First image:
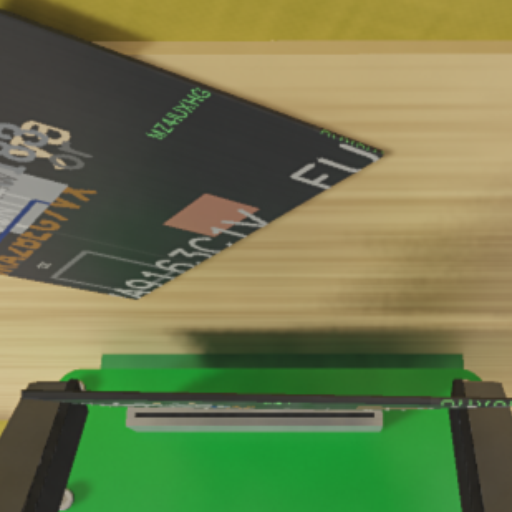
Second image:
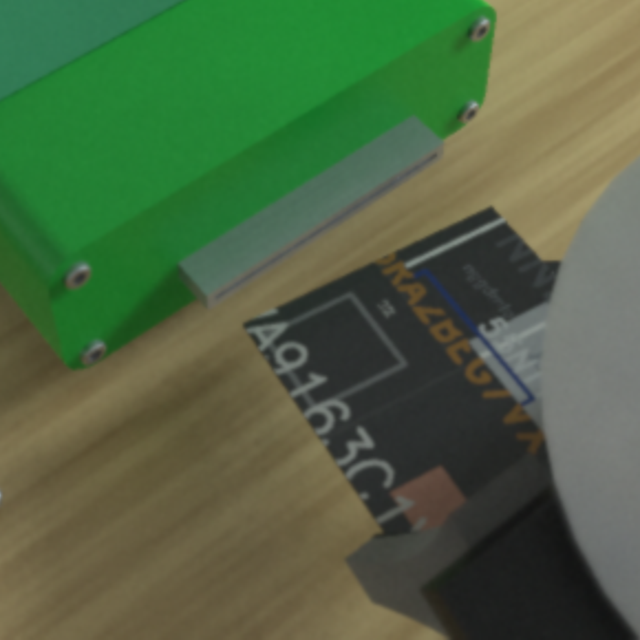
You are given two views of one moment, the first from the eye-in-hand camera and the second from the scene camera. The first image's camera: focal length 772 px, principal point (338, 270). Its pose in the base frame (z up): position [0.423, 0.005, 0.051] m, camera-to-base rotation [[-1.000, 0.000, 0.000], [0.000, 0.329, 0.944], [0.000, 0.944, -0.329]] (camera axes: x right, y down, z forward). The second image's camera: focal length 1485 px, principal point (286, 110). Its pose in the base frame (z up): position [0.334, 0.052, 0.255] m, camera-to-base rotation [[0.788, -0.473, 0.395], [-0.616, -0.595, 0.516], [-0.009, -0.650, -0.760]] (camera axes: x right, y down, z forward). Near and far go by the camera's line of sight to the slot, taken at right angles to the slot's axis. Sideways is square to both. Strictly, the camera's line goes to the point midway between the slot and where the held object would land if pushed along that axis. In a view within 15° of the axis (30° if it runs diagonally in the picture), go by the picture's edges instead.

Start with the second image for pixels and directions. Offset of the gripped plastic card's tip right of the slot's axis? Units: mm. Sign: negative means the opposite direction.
0
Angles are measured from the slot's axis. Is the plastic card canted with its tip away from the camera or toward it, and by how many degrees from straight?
Tip away from the camera, 11.8°
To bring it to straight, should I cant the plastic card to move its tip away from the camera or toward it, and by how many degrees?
Tip toward the camera, 11.8°
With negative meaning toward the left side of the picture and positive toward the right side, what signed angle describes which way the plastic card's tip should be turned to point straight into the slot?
-4.9°
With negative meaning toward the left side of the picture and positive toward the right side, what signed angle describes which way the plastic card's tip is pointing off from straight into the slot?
+4.9°
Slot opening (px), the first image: (254, 415)
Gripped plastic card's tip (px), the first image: (248, 406)
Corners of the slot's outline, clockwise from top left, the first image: (139, 412), (369, 412), (369, 417), (139, 417)
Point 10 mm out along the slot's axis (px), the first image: (249, 408)
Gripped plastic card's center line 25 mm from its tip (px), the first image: (256, 405)
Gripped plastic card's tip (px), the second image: (370, 263)
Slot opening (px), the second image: (330, 223)
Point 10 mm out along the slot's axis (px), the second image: (363, 257)
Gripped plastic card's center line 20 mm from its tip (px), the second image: (427, 334)
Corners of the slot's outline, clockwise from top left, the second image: (220, 293), (432, 155), (432, 159), (220, 296)
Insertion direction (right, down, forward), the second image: [-0.62, -0.59, 0.52]
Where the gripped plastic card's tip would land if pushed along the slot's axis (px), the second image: (330, 223)
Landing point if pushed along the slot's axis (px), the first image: (254, 415)
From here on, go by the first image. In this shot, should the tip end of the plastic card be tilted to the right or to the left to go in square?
It should be tilted to the right.
